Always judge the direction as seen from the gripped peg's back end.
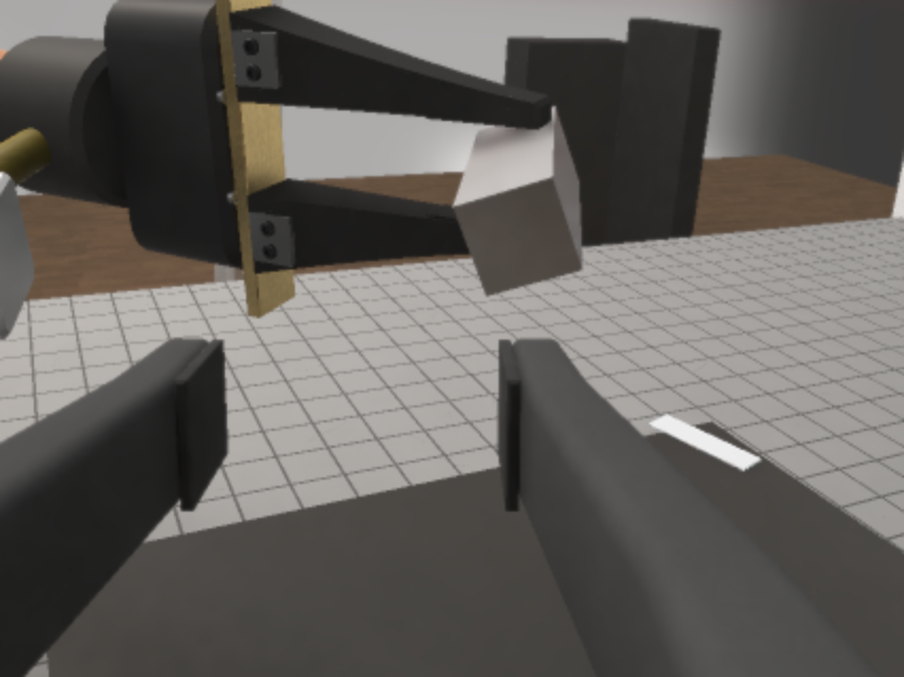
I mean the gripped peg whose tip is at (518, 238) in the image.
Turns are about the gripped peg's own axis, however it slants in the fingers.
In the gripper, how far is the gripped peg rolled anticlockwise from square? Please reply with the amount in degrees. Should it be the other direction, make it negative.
-18

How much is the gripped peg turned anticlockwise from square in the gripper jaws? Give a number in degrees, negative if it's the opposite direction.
-18
